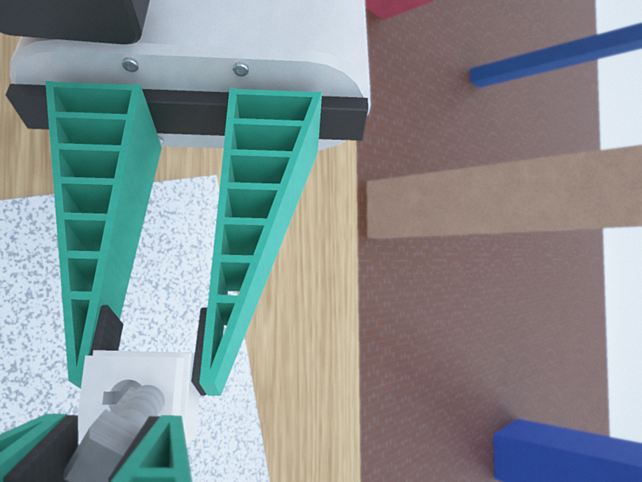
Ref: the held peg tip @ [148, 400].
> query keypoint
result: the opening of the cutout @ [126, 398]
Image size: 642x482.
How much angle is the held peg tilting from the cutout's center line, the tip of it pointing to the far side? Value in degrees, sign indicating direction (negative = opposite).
-3
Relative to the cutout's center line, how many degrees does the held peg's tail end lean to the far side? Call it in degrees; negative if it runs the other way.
3
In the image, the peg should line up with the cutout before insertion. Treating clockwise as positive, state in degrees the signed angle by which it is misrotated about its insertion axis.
+29°
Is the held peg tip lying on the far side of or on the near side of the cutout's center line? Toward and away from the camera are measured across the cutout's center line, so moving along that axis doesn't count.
near side
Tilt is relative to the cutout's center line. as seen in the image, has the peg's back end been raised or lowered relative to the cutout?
it's been lowered.
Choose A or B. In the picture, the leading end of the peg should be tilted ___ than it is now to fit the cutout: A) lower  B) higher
A
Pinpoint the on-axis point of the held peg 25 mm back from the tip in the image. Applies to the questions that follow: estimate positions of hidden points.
[104, 462]
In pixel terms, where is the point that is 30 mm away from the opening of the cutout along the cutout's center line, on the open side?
[67, 406]
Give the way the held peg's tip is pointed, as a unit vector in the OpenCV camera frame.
[-0.04, -0.10, 0.99]
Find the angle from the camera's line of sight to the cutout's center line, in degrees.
17°
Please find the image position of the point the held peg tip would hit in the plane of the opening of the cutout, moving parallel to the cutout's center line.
[151, 399]
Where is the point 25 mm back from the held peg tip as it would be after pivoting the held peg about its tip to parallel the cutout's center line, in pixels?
[107, 406]
